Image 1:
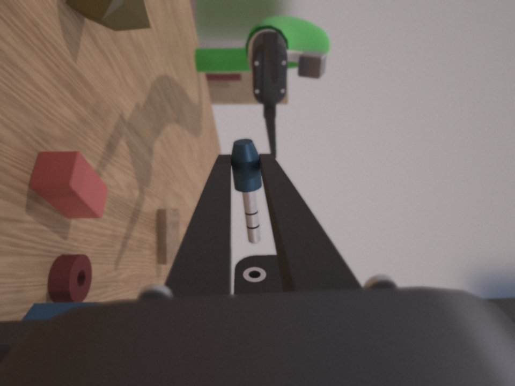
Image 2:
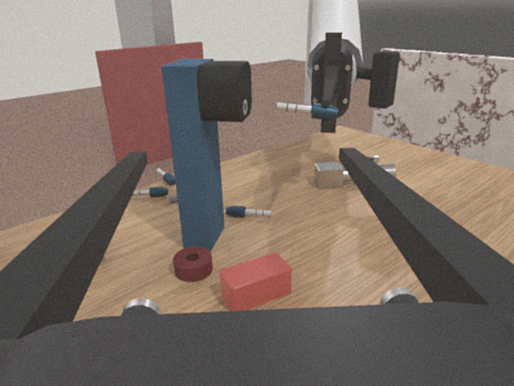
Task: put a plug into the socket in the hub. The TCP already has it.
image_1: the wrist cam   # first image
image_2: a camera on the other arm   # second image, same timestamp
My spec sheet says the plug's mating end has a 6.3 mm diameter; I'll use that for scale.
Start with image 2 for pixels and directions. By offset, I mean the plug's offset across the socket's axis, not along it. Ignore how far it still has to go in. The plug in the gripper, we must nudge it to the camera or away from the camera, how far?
To the camera, 5.8 mm.
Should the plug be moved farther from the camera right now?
No
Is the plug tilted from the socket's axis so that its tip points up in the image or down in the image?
Up
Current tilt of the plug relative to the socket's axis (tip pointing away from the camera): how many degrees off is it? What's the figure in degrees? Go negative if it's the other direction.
-3
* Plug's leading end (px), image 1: (254, 241)
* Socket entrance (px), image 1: (254, 274)
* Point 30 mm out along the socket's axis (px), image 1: (254, 226)
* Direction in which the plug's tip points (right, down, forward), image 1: [0.10, 0.89, 0.44]
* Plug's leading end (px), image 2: (276, 106)
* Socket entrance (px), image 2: (245, 107)
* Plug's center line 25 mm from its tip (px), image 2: (306, 109)
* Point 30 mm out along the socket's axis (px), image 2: (280, 108)
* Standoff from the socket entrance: 25.0 mm
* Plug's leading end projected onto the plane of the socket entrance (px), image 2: (246, 105)
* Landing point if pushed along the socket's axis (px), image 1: (254, 281)
